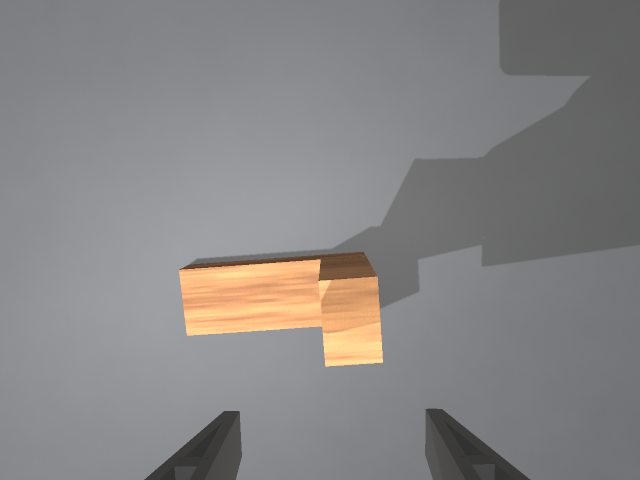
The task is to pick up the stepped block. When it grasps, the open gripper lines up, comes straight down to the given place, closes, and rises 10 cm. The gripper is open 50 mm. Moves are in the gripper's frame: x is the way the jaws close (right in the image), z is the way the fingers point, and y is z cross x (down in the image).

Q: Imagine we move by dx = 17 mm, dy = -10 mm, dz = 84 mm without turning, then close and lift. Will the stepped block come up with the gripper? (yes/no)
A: yes
